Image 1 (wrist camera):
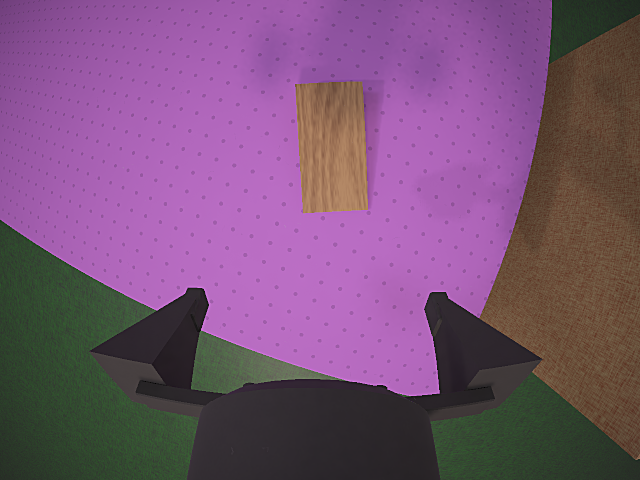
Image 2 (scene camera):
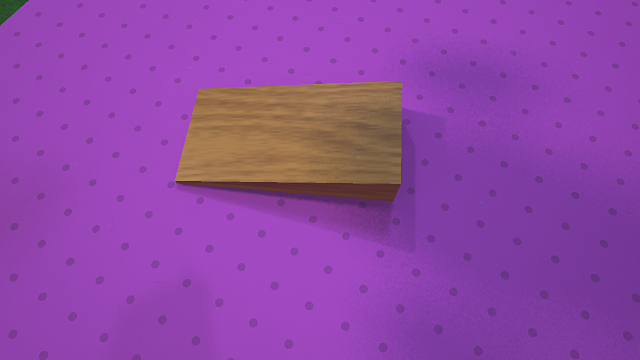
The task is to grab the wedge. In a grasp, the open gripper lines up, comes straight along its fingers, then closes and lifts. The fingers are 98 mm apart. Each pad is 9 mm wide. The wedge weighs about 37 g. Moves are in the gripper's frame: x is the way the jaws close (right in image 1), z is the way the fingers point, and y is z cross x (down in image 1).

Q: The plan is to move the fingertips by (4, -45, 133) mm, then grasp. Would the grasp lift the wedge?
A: No.
